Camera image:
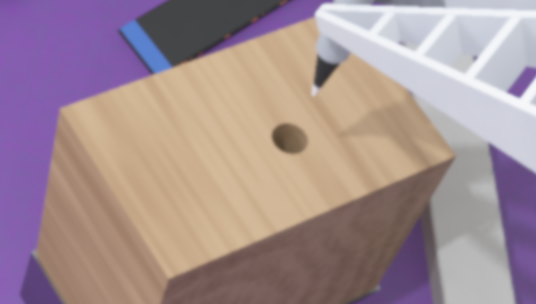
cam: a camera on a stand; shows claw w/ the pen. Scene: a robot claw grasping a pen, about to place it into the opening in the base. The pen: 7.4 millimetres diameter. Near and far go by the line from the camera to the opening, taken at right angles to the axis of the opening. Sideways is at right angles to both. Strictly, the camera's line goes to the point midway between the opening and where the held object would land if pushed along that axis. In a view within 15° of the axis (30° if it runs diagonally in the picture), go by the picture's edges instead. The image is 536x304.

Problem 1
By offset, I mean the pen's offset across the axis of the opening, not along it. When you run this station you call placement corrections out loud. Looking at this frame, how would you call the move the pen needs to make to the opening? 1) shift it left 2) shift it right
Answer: 1
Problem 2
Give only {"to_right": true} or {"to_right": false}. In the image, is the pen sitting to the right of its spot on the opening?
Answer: {"to_right": true}
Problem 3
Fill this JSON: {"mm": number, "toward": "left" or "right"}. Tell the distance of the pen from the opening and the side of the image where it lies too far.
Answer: {"mm": 1.1, "toward": "right"}
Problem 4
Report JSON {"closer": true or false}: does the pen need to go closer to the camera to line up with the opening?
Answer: {"closer": false}
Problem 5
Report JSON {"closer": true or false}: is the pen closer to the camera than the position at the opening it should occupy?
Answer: {"closer": true}
